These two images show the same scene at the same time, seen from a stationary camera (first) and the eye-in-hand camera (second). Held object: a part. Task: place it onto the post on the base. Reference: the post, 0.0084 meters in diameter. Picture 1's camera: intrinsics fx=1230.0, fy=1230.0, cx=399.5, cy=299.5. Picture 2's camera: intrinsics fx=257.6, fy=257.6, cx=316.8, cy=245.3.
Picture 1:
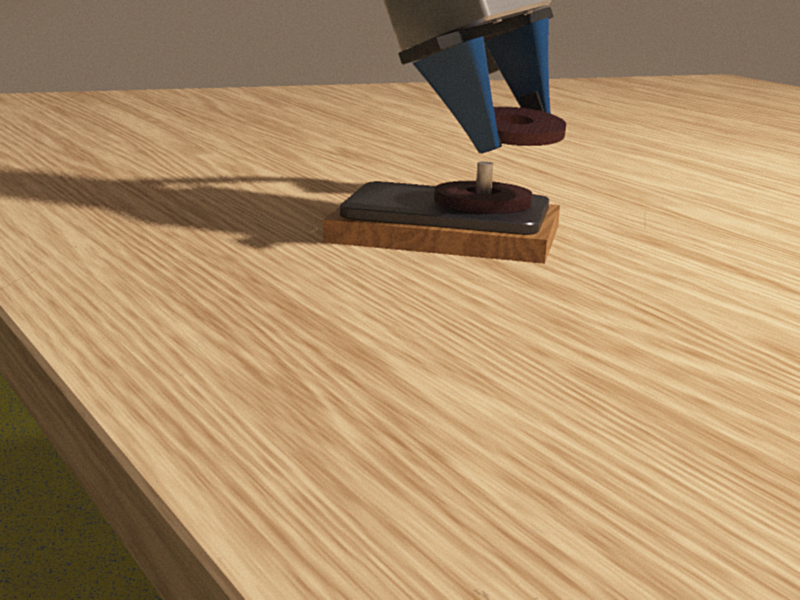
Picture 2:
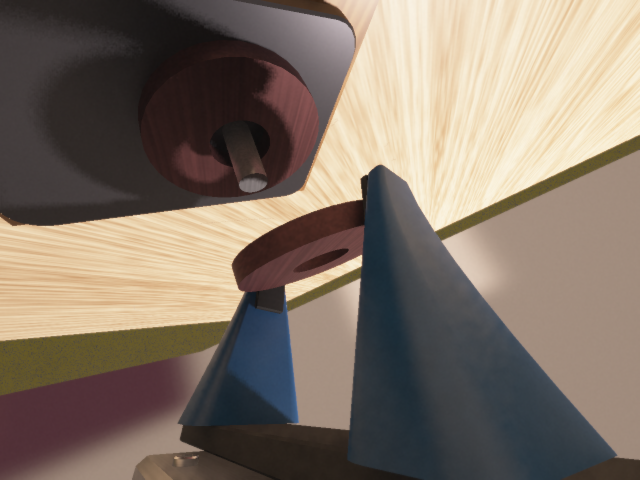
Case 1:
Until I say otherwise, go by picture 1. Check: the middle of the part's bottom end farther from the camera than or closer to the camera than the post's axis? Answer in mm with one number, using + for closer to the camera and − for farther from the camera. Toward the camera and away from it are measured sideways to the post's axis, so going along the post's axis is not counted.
+9.9
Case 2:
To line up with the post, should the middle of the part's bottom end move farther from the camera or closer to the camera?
Farther
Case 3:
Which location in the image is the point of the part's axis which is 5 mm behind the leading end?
(515, 122)
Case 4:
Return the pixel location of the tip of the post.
(485, 162)
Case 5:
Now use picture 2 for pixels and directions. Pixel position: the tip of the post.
(253, 183)
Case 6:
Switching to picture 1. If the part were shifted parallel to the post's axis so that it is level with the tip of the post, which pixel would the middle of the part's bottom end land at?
(511, 168)
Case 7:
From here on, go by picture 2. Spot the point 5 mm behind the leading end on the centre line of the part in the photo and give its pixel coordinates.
(319, 256)
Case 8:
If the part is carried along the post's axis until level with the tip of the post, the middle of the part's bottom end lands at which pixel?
(294, 194)
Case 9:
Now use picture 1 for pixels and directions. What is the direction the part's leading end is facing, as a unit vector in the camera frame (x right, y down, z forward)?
[-0.07, 0.92, 0.39]
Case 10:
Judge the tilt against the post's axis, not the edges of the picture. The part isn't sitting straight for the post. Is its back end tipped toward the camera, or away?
Toward
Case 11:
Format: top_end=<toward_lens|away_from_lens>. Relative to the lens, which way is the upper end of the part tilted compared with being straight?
top_end=toward_lens
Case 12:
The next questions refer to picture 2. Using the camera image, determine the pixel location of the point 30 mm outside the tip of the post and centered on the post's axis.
(286, 278)
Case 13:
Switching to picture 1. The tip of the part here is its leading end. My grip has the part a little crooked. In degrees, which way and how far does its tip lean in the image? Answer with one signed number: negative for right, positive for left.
2°
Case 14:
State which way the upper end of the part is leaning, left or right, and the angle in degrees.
Right, 2 degrees
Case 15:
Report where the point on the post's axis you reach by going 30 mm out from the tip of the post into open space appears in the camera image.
(489, 104)
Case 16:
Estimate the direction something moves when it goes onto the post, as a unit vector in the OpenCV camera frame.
[-0.04, 0.96, 0.29]
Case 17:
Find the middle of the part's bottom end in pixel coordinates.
(514, 131)
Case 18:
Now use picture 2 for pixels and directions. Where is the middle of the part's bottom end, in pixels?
(313, 242)
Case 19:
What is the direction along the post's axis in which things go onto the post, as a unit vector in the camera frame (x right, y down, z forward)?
[-0.35, -0.87, 0.34]
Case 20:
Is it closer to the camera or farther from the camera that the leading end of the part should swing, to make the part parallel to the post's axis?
Farther
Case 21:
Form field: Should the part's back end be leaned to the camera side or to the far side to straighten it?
The back end should be leaned 6° to the camera side.
